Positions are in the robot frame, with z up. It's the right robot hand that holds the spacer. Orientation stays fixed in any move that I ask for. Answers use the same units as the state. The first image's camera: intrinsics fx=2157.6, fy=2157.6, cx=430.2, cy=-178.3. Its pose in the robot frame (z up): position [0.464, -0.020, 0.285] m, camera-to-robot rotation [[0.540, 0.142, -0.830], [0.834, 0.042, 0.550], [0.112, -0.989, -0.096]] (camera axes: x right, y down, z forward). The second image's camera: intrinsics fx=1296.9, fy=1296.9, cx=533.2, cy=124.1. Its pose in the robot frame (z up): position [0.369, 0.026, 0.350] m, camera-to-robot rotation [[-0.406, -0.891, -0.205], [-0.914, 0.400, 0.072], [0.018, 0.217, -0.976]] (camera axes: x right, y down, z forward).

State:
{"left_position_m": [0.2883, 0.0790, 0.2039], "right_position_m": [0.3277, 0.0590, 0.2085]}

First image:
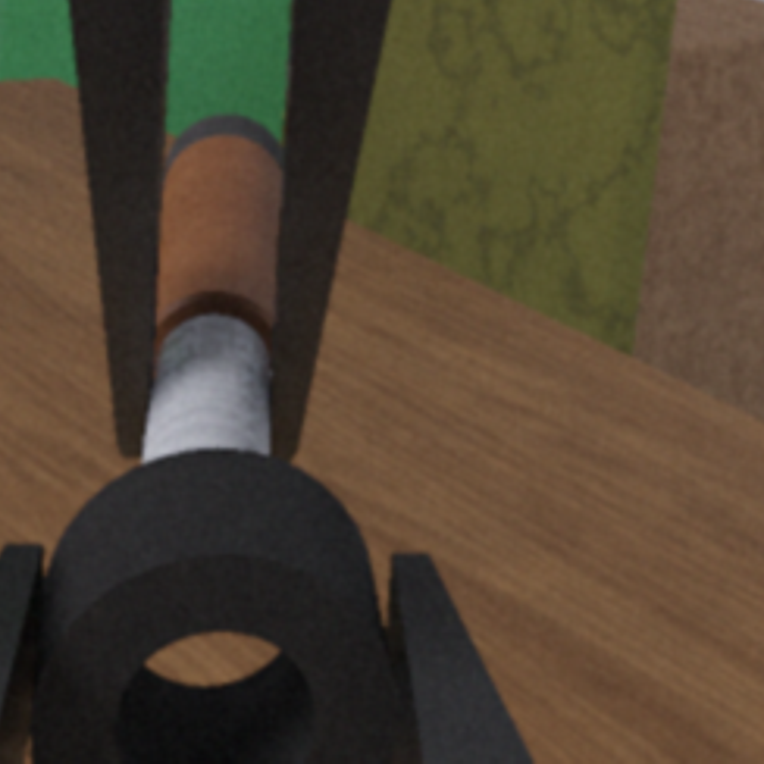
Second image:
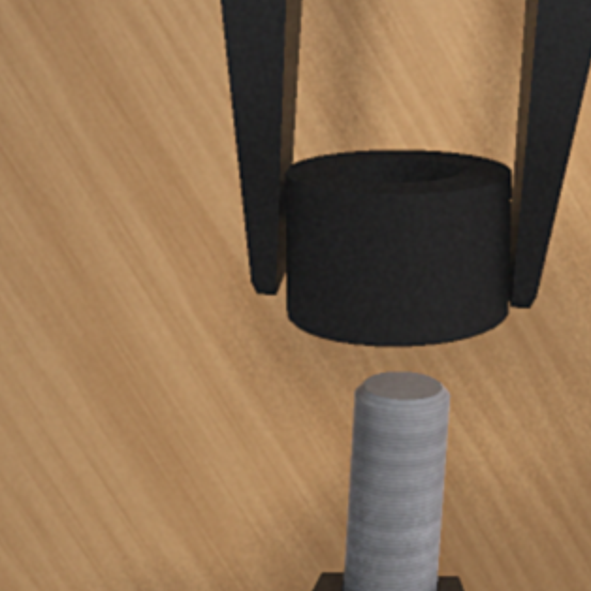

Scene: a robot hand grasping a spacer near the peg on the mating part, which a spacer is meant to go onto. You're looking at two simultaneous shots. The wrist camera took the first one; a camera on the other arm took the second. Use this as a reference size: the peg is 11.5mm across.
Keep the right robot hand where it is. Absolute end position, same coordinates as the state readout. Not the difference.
[0.3277, 0.0590, 0.2085]

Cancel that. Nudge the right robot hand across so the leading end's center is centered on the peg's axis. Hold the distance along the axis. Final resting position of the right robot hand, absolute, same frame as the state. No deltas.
[0.3271, 0.0583, 0.2054]
